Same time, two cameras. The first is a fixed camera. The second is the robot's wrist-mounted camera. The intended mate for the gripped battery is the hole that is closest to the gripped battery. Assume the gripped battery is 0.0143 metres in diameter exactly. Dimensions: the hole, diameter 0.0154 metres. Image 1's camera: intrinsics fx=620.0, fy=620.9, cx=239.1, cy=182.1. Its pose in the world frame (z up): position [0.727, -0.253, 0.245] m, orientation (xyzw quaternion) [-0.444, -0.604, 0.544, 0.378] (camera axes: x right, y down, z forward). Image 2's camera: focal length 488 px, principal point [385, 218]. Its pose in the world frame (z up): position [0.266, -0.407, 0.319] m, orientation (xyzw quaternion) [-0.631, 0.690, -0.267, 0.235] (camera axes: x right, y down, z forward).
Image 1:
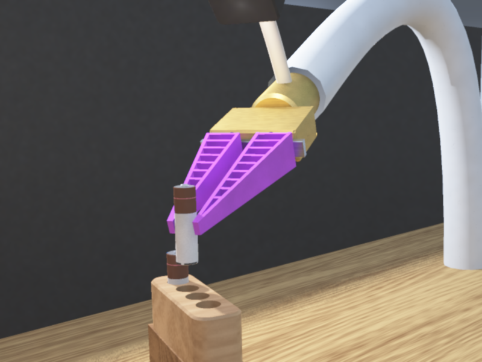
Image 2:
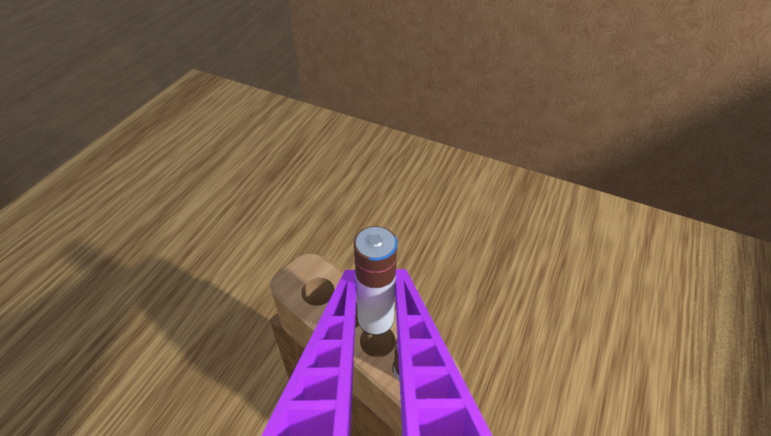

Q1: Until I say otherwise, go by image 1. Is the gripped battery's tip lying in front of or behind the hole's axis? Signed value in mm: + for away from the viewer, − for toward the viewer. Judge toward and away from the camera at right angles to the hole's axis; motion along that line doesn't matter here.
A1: -0.4
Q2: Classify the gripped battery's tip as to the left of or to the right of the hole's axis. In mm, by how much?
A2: Right, 0.6 mm
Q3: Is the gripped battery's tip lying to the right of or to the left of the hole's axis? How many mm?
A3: Right, 0.6 mm
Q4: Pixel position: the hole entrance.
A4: [187, 288]
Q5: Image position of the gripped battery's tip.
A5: [187, 262]
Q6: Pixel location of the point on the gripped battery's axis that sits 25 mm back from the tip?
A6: [185, 224]
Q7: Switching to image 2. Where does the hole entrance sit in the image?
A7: [377, 340]
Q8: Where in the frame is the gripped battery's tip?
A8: [375, 319]
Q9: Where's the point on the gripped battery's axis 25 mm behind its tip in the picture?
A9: [375, 284]
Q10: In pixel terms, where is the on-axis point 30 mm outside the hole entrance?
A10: [377, 303]
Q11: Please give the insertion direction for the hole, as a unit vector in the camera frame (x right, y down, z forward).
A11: [-0.01, 0.66, 0.75]
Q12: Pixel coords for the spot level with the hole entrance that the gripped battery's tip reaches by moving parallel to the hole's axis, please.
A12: [376, 340]
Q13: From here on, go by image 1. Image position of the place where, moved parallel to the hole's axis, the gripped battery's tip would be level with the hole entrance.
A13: [188, 288]
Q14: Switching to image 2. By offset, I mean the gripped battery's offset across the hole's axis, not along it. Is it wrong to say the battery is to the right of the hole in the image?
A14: Yes
